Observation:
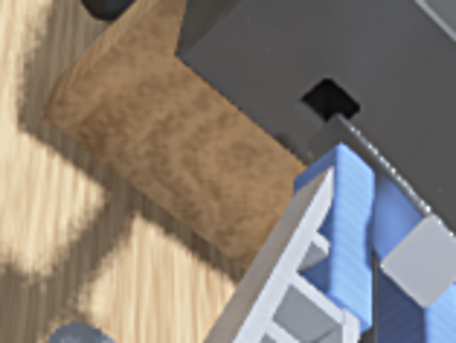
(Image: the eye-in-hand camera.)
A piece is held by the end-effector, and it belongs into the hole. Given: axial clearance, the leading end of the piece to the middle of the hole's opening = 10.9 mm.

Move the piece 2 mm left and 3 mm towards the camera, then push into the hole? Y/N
No. Swing the piece's rear end 9 deg left and 22 deg away from the camera, pivoting on its tip. Then make that move, and push it straight in.
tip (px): (337, 146)
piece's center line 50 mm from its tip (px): (383, 205)
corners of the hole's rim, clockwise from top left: (290, 106), (327, 74), (364, 107), (326, 138)
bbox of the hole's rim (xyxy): [290, 74, 364, 138]
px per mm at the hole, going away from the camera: 3.9
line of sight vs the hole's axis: 31 deg
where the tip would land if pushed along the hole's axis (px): (337, 118)
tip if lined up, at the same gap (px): (326, 134)
